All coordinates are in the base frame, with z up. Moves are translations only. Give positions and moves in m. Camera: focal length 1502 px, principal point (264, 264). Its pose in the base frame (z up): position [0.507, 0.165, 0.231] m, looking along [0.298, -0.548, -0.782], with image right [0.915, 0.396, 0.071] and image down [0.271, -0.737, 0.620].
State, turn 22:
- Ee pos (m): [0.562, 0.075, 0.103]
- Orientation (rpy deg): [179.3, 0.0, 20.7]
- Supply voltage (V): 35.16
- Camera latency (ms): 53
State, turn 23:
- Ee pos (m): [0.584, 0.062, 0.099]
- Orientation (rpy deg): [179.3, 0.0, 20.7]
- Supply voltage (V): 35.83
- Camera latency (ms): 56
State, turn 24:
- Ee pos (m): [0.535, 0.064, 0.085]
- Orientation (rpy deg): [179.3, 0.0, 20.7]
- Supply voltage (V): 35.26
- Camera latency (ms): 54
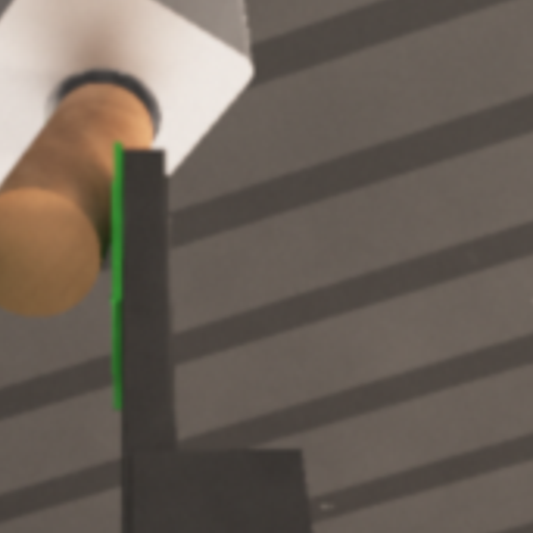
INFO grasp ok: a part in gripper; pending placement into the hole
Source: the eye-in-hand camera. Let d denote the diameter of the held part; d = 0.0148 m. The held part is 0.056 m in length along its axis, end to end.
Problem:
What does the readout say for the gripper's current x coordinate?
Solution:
0.535
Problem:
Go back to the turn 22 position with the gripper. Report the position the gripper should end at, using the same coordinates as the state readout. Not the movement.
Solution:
[0.562, 0.075, 0.103]
